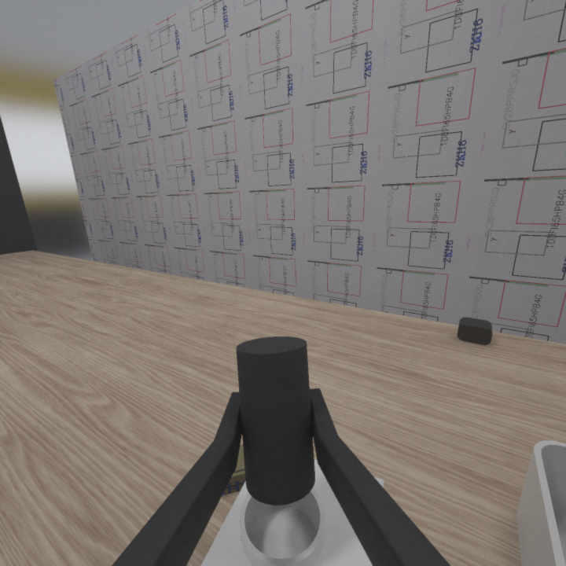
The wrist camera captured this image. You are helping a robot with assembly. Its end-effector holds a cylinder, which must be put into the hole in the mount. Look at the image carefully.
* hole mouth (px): [282, 513]
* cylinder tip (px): [280, 477]
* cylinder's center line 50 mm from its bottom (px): [272, 356]
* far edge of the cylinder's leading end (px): [279, 456]
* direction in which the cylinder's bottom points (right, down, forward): [0.07, 1.00, 0.03]
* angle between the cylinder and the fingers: 100°
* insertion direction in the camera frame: [0.03, 0.96, 0.28]
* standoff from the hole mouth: 19.8 mm
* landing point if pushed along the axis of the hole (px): [282, 513]
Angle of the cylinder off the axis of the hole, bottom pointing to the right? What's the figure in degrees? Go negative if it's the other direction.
+1
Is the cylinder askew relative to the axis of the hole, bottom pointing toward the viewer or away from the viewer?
toward
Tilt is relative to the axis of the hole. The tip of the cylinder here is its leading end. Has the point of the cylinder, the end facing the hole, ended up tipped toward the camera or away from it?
Toward the camera
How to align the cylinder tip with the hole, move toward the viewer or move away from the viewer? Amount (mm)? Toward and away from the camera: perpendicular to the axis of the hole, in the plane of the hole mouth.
toward, 0.2 mm
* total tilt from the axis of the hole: 15°
